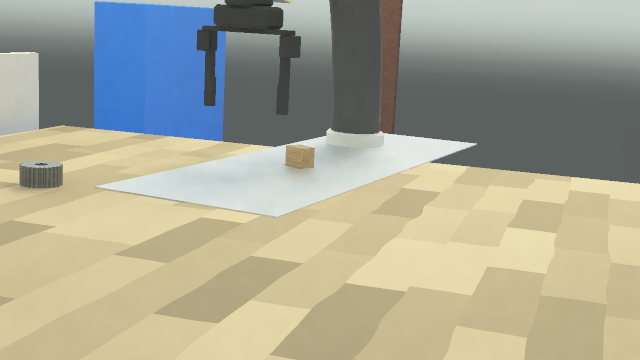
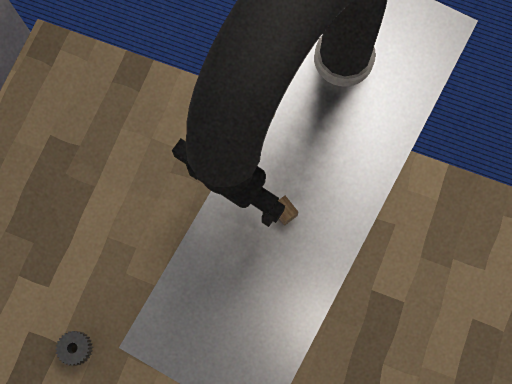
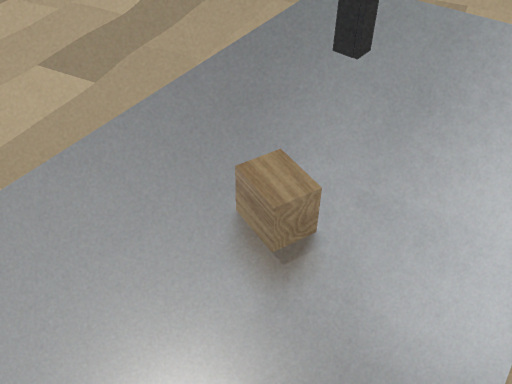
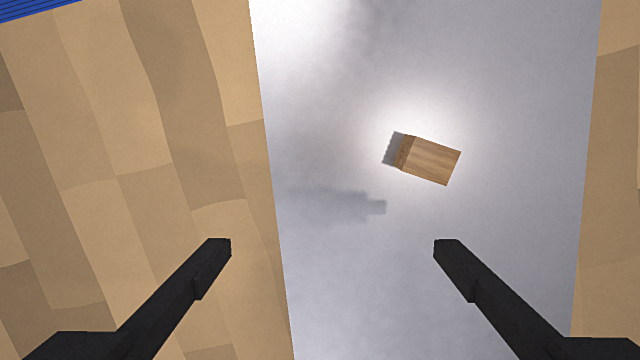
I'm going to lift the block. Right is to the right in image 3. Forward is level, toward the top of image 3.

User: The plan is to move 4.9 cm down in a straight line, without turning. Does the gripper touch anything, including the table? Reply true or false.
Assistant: false
